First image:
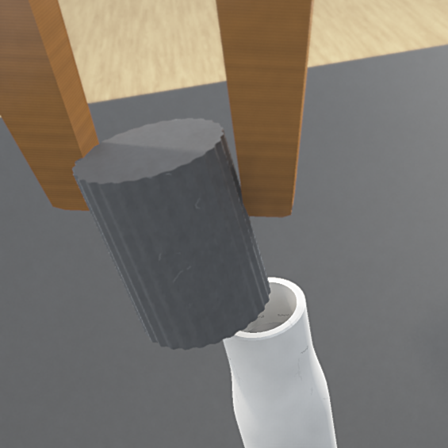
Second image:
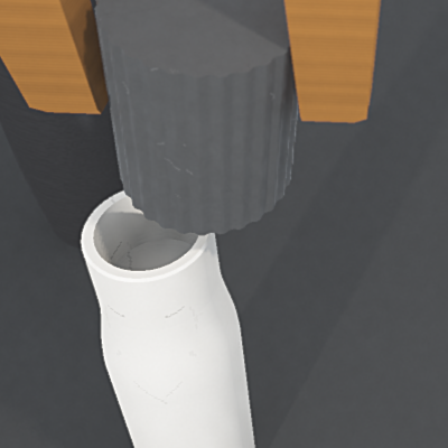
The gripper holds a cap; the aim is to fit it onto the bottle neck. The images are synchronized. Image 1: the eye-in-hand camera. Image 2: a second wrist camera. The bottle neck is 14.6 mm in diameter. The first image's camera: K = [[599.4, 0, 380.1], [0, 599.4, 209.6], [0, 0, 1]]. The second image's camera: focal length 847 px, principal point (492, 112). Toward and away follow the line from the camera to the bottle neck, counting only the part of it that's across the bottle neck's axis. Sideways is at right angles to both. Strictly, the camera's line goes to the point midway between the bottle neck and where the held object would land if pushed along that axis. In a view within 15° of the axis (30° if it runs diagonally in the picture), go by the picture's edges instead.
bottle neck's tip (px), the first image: (261, 306)
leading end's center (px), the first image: (208, 304)
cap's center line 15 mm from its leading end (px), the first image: (177, 221)
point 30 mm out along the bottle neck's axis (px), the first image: (225, 147)
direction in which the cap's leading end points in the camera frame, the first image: [0.14, 0.85, 0.51]
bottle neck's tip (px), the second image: (148, 229)
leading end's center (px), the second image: (208, 165)
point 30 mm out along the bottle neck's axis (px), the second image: (103, 32)
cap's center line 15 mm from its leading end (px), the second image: (206, 81)
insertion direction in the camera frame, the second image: [-0.14, 0.71, 0.69]
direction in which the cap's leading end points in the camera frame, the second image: [-0.23, 0.64, 0.73]
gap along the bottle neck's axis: 6.0 mm
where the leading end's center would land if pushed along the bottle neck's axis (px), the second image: (213, 198)
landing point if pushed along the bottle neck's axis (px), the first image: (216, 332)
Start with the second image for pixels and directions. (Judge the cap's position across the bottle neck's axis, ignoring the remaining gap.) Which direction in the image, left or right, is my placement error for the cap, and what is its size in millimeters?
Right, 7.8 mm
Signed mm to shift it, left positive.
7.8 mm
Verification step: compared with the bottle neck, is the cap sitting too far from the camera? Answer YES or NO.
YES
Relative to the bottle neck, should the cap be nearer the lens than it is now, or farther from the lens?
Nearer
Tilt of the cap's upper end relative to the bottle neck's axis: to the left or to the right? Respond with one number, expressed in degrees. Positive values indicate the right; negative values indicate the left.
3
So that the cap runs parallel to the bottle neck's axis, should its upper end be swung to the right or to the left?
left
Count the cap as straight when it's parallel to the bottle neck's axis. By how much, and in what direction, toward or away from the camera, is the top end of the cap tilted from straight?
6° toward the camera
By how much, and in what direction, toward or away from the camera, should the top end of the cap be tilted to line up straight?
6° away from the camera
